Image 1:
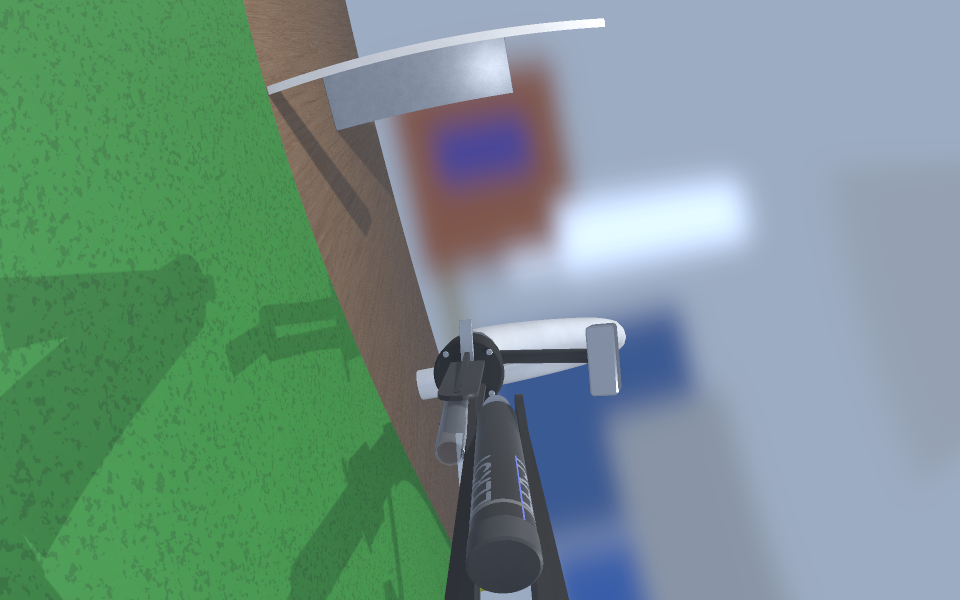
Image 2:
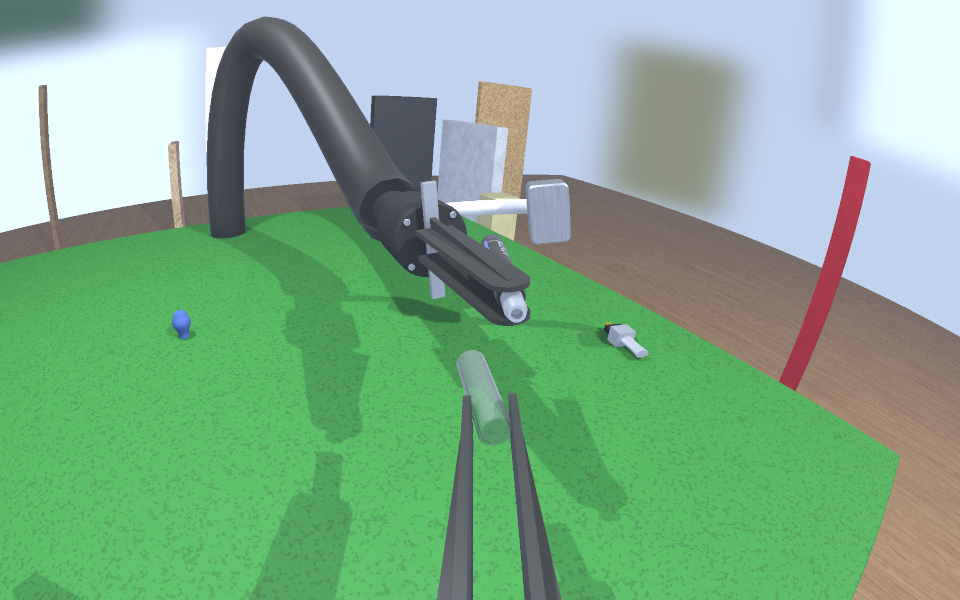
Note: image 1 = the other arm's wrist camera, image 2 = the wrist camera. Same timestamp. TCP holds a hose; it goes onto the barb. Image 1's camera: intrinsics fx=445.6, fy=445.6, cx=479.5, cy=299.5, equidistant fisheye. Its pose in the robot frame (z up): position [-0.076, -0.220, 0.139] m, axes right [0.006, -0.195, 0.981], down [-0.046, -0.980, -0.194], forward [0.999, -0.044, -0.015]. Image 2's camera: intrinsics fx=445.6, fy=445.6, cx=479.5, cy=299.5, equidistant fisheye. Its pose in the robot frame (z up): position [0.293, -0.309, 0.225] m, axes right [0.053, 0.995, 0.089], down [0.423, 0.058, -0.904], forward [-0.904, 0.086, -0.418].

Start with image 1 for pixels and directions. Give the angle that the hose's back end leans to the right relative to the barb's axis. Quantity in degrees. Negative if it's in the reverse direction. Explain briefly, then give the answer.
Leading end at (449, 452)
50 mm back along its center line: (456, 406)
If it were straight, that would be at (456, 416)
The difference has a component of 1.5 px to the left
At about 1.8 px/mm, that's 1.5 / 1.8 = 0.8 mm
Its back end leans asin(0.8 / 50) = 1° that way, so its leading end points to the right
Final answer: -1
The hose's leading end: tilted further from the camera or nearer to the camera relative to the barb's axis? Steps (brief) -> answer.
Leading end at (449, 452)
50 mm back along its center line: (456, 406)
If it were straight, that would be at (456, 416)
The difference has a component of 10.0 px nearer to the camera
At about 1.68 px/mm, that's 10.0 / 1.68 = 6.0 mm
Its back end leans asin(6.0 / 50) = 7° that way, so its leading end points further from the camera
Final answer: further
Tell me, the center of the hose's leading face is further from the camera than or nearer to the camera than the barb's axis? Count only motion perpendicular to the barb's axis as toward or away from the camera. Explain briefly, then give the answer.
Image 1: leading end at (449, 452), barb at (496, 404)
Image 2: leading end at (470, 362), barb at (517, 314)
Let g be the gap along the axis, d the offset away from image 1's camera, and s the offset to the right in image 1
s ≈ -18.3 mm
In image 1 it looks -21.1 mm out along the axis: 0.31 g - 0.94 d - 0.15 s = -21.1
In image 2 it looks 14.2 mm out along the axis: 0.46 g - 0.12 d - 0.88 s = 14.2
Solving: g = 2.7 mm, d = 26.3 mm
Final answer: further
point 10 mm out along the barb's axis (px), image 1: (495, 397)
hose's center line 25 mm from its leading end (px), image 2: (481, 391)
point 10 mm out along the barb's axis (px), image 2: (520, 323)
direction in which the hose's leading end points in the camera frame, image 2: [-0.20, -0.39, 0.90]
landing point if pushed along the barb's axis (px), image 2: (470, 358)
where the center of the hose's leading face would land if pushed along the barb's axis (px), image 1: (448, 455)
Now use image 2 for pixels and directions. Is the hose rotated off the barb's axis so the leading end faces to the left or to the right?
left
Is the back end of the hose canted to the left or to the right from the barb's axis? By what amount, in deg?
right, 7 degrees
